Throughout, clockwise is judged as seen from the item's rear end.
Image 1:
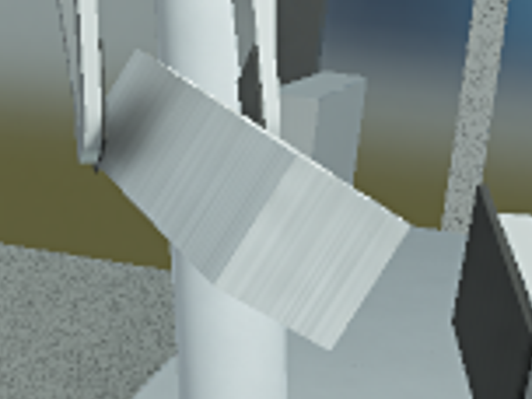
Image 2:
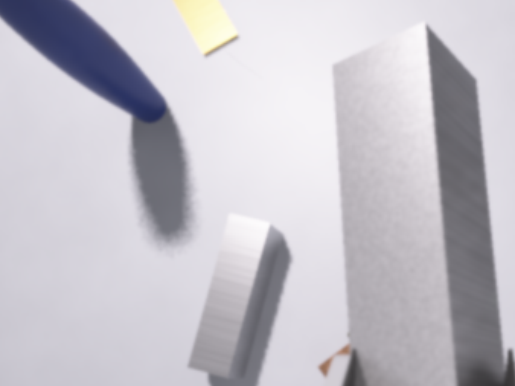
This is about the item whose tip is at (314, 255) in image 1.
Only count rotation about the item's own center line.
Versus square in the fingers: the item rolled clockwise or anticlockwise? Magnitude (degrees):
Anticlockwise, 30°
